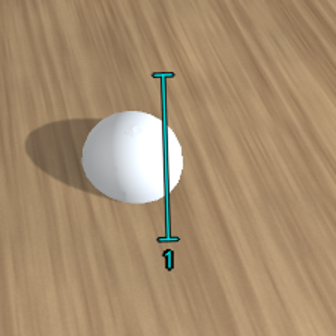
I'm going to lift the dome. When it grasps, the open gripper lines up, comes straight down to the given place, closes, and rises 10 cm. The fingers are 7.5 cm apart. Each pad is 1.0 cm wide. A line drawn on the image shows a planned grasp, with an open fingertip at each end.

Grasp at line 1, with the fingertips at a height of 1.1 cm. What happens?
It slips out of the fingers as they lift.
